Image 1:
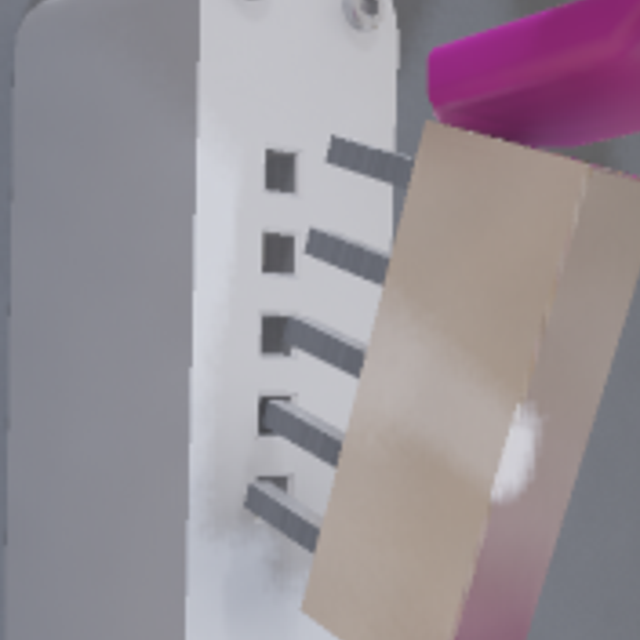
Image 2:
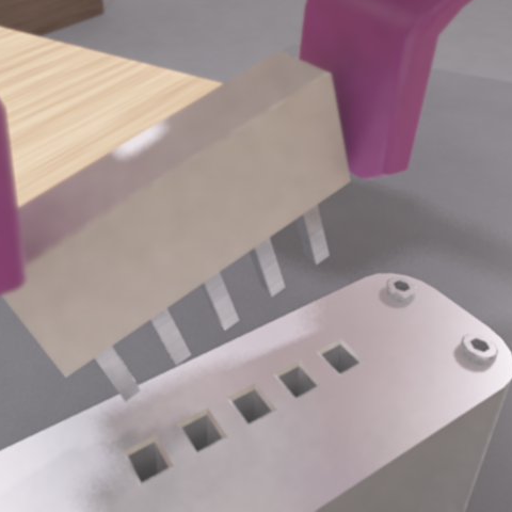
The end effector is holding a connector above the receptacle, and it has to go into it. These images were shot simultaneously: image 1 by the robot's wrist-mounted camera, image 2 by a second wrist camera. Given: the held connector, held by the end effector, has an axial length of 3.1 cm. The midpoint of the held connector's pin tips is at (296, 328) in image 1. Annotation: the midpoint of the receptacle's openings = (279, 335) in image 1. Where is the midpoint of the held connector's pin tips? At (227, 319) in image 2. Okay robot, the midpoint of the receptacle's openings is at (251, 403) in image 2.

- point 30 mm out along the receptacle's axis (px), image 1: (508, 331)
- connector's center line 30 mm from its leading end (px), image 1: (536, 447)
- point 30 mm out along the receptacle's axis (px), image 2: (258, 228)
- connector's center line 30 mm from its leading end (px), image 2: (158, 158)
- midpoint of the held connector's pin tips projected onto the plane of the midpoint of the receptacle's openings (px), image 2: (226, 370)
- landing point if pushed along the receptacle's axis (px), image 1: (228, 330)
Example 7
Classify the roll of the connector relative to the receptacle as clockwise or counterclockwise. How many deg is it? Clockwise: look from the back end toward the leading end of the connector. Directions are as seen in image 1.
clockwise, 1°
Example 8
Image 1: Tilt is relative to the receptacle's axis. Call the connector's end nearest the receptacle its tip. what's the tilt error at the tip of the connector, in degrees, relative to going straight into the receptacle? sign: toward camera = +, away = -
-2°
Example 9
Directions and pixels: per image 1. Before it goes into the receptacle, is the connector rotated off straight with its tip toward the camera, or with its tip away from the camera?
It's rotated with its tip away from the camera.
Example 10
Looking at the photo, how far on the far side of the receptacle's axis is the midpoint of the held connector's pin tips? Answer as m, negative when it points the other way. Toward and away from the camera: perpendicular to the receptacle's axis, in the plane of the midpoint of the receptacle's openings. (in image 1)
-0.0062
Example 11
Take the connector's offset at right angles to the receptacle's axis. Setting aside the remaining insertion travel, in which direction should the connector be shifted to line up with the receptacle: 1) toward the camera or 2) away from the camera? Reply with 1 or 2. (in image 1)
2
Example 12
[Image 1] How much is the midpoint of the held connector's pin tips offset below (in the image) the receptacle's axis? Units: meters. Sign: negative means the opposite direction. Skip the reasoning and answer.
-0.0005
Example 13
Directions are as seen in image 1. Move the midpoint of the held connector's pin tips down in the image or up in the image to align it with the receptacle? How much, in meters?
down, 0.0005 m
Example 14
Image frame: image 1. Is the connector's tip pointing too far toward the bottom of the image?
No
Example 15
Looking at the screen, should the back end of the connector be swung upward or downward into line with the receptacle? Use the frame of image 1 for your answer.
upward
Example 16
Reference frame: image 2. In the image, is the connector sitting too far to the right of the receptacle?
No
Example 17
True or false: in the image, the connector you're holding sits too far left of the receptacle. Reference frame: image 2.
True
